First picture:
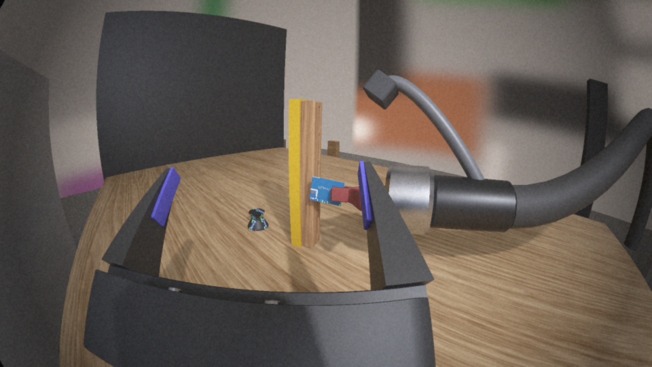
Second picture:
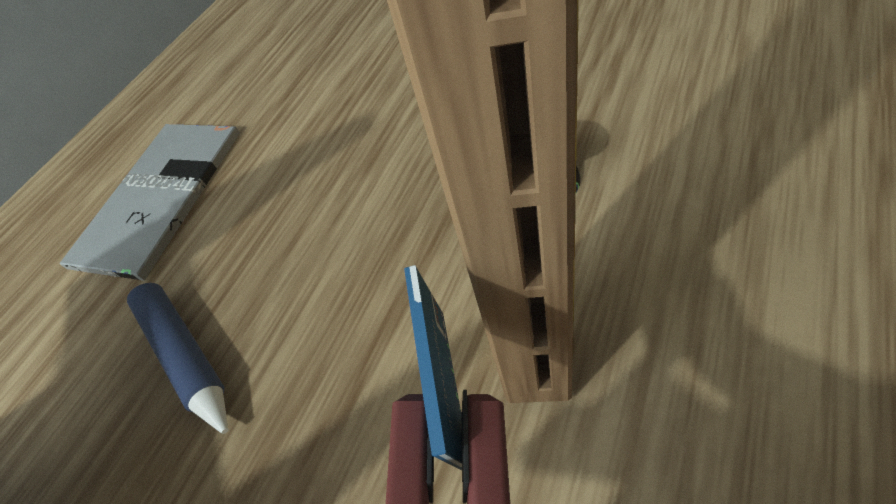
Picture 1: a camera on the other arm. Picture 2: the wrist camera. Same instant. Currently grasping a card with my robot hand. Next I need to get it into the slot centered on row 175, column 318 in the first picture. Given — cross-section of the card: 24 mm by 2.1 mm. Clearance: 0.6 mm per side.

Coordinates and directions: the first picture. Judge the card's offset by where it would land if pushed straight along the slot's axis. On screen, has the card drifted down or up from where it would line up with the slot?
Down

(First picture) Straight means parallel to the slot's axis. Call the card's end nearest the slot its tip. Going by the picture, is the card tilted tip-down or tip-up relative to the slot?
tip-up

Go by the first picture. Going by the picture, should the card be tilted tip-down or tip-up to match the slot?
tip-down

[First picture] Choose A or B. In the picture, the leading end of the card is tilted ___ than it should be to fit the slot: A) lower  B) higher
B

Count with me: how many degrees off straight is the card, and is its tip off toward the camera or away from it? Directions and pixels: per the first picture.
12 degrees, toward the camera.

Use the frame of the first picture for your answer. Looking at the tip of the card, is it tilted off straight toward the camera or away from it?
Toward

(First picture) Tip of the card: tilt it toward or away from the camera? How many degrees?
Away, 12°

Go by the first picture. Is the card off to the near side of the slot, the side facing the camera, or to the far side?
near

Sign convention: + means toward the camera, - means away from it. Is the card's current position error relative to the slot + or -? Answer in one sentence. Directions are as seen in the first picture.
The error is +.

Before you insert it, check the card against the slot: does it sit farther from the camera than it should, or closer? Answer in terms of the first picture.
Closer
